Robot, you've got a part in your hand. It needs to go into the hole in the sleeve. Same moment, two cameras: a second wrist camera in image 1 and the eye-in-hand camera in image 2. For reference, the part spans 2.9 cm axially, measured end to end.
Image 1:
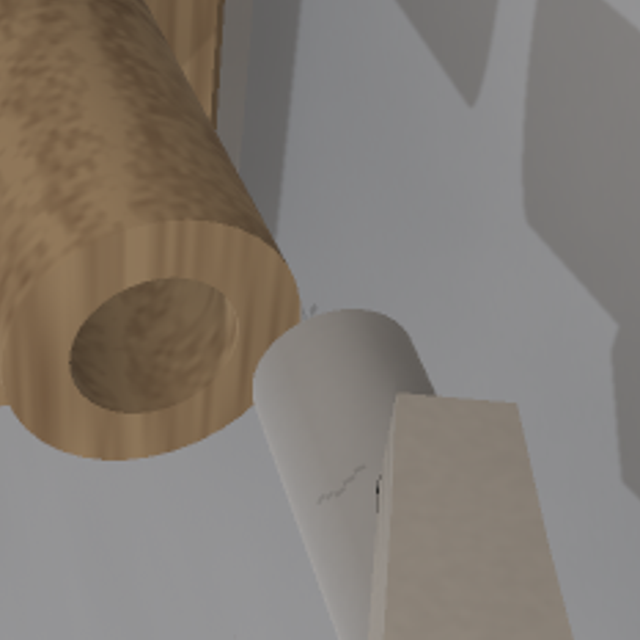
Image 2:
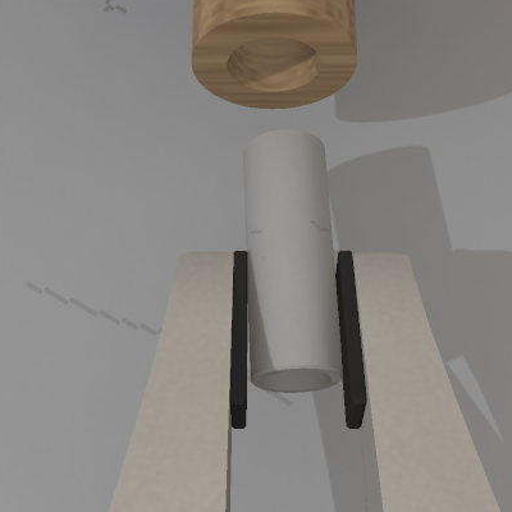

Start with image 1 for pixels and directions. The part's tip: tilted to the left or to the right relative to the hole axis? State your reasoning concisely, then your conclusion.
Tip at (334, 376)
10 mm back along its center line: (382, 495)
If it were straight, that would be at (398, 497)
The difference has a component of 13.9 px to the left
At about 17.88 px/mm, that's 13.9 / 17.88 = 0.8 mm
Its tail end leans asin(0.8 / 10) = 5° that way, so its tip points to the right
Answer: right
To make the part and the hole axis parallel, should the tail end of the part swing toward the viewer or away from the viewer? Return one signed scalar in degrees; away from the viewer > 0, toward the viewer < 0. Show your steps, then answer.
If it were straight, the part would be seen about 49° from end-on
It's seen about 45° from end-on
Its tail end leans 49 - 45 = 4° toward the viewer, so its tip points away from the viewer
Answer: 4
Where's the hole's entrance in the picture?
(155, 348)
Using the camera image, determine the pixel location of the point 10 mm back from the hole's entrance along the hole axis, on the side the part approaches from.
(208, 464)
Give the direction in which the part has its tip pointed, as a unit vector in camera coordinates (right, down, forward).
[-0.28, -0.75, 0.60]
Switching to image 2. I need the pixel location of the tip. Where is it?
(284, 153)
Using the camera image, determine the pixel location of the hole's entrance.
(274, 65)
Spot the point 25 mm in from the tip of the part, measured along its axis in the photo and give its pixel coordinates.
(295, 346)
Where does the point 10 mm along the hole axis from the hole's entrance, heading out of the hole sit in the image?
(274, 144)
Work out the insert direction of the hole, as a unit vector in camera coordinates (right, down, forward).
[0.00, -0.96, 0.28]
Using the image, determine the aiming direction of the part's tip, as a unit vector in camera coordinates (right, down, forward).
[-0.04, -0.93, 0.38]
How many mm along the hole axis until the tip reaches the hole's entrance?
6.3 mm
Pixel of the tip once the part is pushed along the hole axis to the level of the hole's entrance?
(283, 107)
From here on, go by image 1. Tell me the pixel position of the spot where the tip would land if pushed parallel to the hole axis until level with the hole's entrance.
(296, 306)
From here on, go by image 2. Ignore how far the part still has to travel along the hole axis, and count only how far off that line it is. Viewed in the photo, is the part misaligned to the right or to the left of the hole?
Right
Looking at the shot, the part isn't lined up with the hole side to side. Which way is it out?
Right
